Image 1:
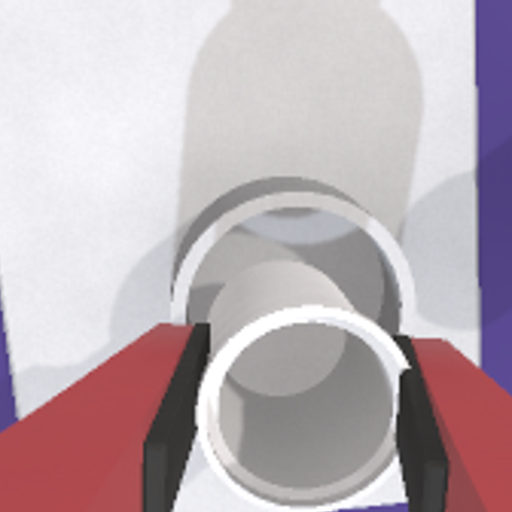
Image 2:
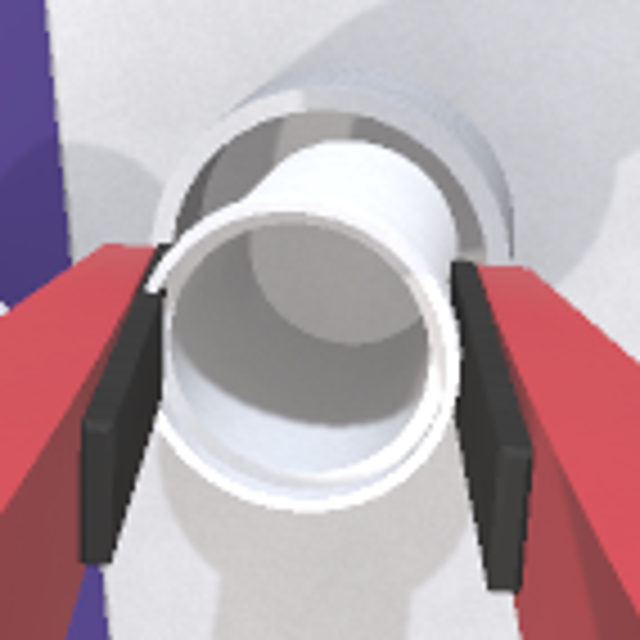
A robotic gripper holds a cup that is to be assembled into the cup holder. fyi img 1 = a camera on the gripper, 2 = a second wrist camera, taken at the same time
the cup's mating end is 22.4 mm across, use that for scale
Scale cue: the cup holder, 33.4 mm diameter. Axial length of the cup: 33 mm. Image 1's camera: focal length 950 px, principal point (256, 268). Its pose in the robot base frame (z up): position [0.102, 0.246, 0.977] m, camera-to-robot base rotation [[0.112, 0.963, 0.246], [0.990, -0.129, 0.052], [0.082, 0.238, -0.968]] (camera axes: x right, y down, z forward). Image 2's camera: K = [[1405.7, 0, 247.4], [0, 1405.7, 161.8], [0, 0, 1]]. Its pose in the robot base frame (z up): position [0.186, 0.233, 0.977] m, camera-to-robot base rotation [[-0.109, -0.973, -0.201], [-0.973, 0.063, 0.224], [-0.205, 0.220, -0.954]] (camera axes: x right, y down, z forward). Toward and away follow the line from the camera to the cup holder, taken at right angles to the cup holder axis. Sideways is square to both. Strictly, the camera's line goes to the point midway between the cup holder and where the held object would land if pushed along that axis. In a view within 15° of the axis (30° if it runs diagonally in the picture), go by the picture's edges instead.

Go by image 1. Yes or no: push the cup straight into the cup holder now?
Yes. It's lined up and straight, so push it straight in.
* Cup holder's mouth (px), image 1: (294, 313)
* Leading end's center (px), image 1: (279, 331)
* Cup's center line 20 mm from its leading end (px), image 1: (295, 376)
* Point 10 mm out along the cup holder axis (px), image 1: (303, 333)
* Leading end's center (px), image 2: (348, 247)
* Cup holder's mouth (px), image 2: (326, 267)
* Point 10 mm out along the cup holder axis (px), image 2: (310, 297)
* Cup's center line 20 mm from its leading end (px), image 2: (317, 309)
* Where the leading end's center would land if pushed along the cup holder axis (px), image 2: (349, 245)
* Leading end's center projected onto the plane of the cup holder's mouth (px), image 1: (279, 330)
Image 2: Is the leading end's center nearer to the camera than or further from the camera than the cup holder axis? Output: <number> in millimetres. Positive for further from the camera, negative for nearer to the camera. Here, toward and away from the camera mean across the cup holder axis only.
-3
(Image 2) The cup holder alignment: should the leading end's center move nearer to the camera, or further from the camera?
Further
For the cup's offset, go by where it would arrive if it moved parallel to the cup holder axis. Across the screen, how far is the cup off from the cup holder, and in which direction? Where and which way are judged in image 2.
1 mm to the right
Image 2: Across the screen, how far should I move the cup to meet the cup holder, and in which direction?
1 mm to the left
